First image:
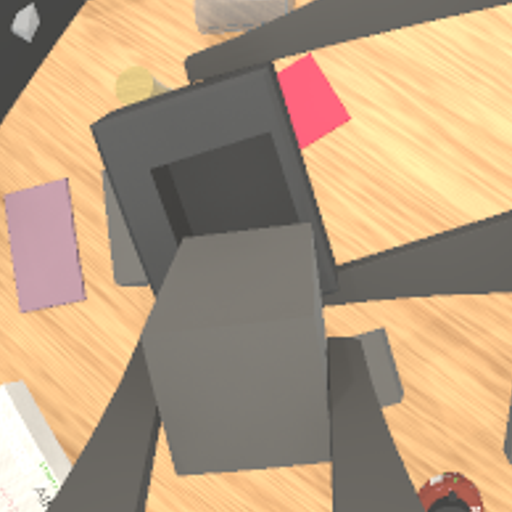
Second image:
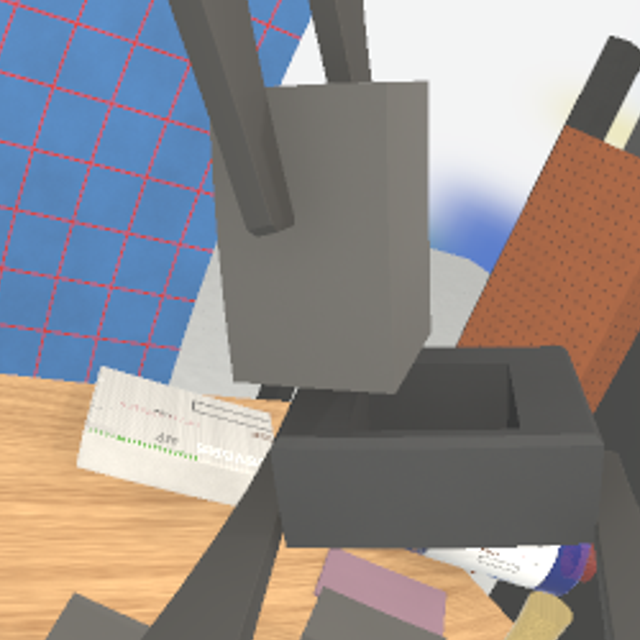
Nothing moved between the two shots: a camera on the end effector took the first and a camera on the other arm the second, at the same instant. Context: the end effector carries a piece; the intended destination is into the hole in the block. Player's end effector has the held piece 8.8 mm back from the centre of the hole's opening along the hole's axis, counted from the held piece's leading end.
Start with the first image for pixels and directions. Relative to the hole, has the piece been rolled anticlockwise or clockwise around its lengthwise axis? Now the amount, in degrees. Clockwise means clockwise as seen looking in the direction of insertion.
clockwise, 10 degrees

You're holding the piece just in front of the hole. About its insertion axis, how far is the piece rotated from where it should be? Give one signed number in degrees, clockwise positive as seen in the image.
+10°

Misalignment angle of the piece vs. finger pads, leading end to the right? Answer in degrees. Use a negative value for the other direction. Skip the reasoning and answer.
0

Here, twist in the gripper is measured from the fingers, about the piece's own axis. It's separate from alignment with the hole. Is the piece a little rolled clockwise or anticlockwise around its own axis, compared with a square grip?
anticlockwise

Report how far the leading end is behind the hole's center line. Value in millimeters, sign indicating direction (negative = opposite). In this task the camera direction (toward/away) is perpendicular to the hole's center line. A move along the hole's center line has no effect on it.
+15.5

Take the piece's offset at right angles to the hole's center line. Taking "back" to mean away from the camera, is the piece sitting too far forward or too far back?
too far back

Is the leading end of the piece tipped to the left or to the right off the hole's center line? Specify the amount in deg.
0 degrees

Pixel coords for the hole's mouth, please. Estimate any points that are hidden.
(229, 210)

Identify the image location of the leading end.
(256, 290)

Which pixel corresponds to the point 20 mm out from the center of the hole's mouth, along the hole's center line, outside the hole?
(221, 236)

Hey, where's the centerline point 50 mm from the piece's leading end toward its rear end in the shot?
(241, 398)

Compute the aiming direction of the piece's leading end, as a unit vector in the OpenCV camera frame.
[-0.04, -0.28, 0.96]

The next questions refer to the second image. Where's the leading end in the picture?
(338, 355)

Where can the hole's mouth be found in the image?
(435, 393)

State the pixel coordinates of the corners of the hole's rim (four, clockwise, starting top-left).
(366, 364), (508, 362), (520, 429), (347, 430)

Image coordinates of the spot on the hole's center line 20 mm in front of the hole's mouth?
(433, 297)

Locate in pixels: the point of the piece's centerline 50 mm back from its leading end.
(326, 91)

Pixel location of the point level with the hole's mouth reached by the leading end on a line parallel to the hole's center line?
(341, 397)

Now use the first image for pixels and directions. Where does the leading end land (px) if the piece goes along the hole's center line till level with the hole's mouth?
(258, 276)
